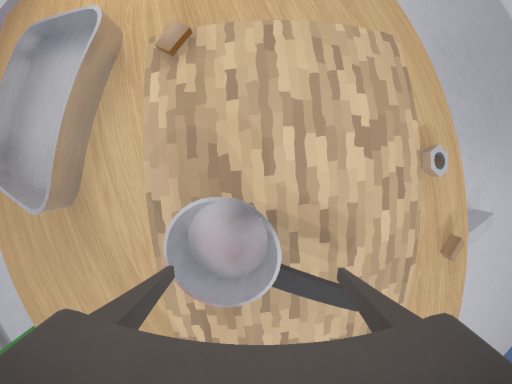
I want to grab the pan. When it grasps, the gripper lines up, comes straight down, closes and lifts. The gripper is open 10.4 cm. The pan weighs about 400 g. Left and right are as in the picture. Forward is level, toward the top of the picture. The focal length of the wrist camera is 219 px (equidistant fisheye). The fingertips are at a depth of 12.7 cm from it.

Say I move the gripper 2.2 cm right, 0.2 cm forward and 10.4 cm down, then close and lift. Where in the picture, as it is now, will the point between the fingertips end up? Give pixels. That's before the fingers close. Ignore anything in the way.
(276, 229)

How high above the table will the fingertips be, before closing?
1.7 cm

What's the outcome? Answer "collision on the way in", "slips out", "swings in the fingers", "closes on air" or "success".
swings in the fingers

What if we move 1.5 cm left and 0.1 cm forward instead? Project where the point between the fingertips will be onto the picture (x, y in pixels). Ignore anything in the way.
(231, 274)

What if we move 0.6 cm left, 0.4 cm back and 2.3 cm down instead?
(247, 265)

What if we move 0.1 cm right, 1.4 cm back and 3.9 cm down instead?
(256, 270)

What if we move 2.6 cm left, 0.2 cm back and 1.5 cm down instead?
(217, 267)
